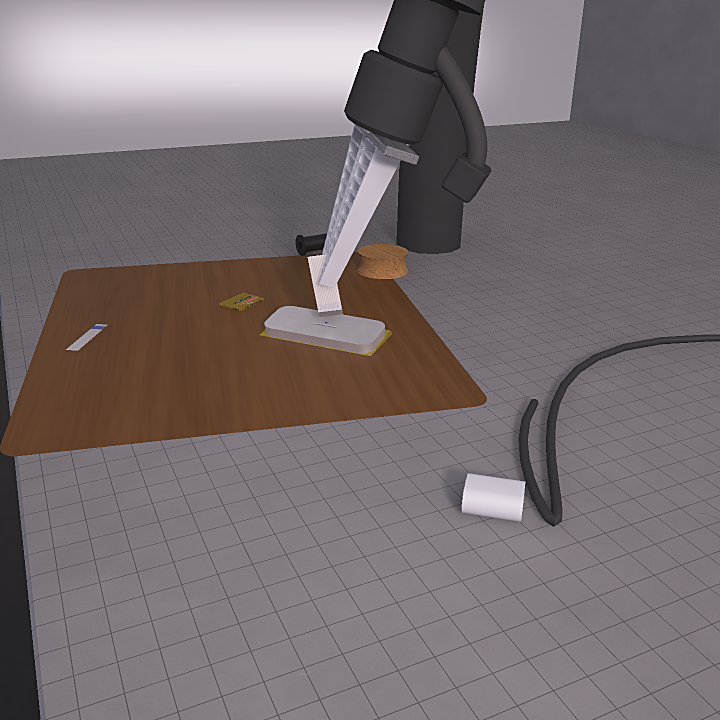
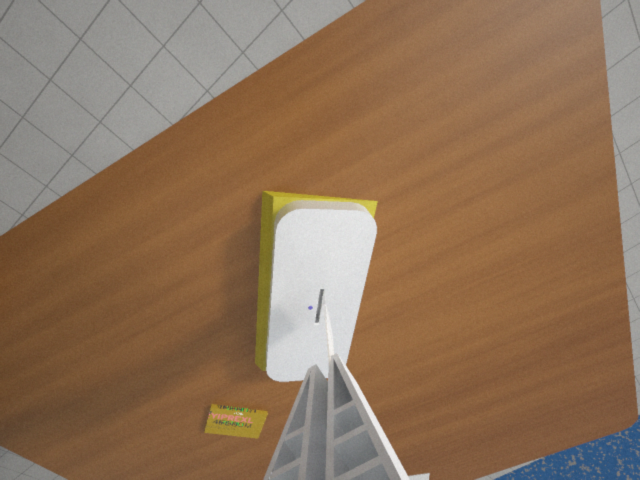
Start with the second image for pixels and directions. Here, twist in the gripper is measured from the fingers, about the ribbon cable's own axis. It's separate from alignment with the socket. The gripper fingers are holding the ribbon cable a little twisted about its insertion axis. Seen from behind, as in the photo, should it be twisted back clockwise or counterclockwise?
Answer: Counterclockwise
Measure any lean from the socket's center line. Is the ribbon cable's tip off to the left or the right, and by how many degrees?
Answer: The right, 9°
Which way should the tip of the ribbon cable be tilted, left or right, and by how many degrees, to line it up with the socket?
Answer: Left, 9 degrees
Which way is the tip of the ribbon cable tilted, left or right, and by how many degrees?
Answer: Right, 9 degrees
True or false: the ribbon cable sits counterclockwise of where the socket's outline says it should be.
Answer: True.
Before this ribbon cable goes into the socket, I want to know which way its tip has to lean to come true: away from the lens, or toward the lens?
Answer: Away from the lens
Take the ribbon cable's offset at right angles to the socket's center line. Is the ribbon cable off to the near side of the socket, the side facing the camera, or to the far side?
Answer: near
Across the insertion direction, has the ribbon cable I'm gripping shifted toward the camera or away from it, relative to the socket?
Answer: It has shifted toward the camera.
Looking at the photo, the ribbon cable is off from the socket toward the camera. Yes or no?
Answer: Yes
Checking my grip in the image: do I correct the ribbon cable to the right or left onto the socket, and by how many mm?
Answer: Left, 2.6 mm
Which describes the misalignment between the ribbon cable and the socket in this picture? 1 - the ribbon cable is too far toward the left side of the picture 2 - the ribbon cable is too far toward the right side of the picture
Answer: 2
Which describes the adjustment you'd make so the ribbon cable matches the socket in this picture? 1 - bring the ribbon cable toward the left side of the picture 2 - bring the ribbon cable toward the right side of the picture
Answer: 1
